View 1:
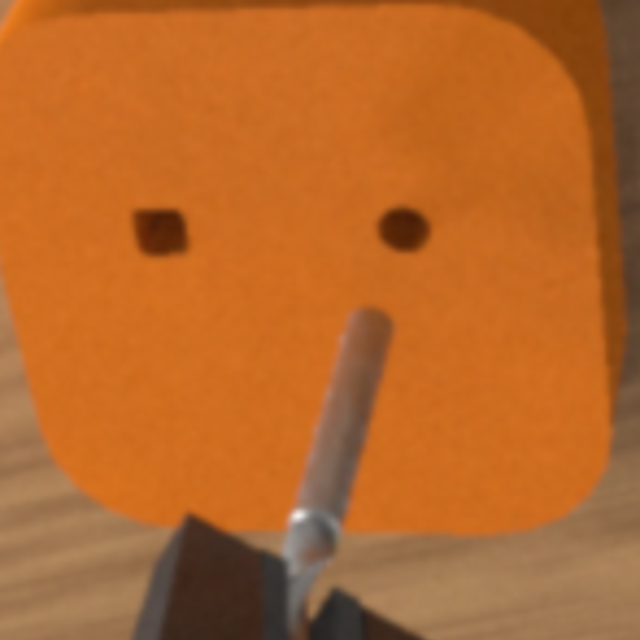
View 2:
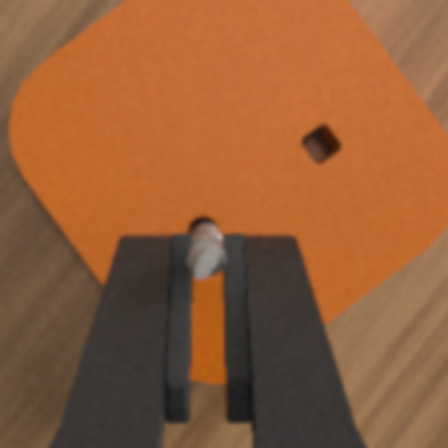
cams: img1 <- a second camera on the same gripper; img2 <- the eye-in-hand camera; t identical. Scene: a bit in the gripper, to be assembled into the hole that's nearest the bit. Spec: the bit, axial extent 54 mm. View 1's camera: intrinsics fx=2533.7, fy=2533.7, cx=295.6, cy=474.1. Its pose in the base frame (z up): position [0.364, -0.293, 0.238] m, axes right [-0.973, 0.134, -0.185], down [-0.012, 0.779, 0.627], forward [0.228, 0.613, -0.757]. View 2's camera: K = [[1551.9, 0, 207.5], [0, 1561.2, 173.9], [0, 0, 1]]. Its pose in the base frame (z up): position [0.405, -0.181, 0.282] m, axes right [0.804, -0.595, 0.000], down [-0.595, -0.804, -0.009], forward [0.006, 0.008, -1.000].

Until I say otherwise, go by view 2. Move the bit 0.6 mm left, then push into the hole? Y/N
Yes. It's already straight, so go ahead.

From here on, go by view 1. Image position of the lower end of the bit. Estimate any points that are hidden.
[371, 323]

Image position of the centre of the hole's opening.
[404, 230]

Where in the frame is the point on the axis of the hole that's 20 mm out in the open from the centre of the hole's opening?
[361, 384]

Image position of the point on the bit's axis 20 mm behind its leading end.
[325, 492]

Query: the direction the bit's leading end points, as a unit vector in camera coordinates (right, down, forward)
[0.18, -0.62, 0.76]

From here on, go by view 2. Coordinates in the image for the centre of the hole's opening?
[203, 232]

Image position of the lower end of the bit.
[207, 237]

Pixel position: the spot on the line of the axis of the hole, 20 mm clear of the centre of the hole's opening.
[202, 236]

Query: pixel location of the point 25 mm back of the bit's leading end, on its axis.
[207, 247]

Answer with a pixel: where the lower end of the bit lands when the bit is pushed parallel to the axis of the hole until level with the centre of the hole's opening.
[207, 234]

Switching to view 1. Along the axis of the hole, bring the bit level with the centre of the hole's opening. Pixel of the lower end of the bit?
[399, 224]

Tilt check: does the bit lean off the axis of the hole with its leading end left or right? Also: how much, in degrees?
0 degrees
